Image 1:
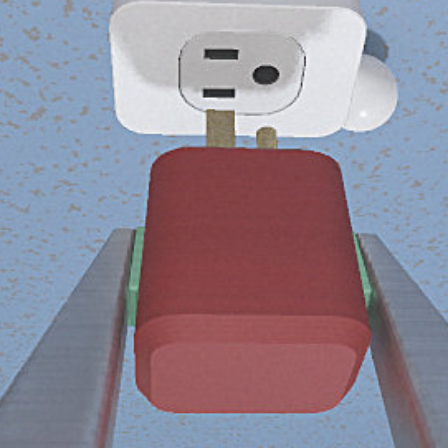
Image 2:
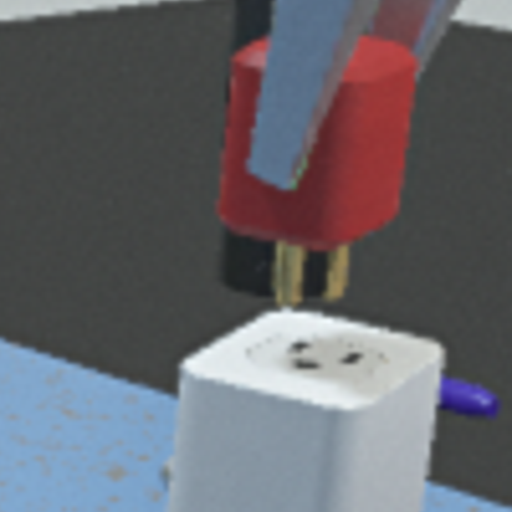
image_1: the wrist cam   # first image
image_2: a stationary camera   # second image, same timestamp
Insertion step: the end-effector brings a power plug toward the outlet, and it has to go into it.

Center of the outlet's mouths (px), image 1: (241, 74)
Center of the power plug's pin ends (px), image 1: (240, 131)
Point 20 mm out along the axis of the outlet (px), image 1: (244, 138)
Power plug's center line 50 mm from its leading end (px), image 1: (249, 352)
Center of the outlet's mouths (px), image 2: (316, 357)
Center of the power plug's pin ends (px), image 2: (298, 296)
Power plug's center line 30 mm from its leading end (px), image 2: (314, 161)
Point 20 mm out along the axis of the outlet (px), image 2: (327, 269)
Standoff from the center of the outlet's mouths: 12.6 mm
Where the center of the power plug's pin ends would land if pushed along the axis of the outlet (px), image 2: (291, 352)
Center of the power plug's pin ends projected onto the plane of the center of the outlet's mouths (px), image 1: (239, 92)

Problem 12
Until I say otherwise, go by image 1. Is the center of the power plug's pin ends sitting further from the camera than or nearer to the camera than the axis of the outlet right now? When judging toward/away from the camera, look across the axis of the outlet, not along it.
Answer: Further

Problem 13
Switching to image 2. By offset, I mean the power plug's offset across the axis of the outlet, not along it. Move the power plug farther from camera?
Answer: No
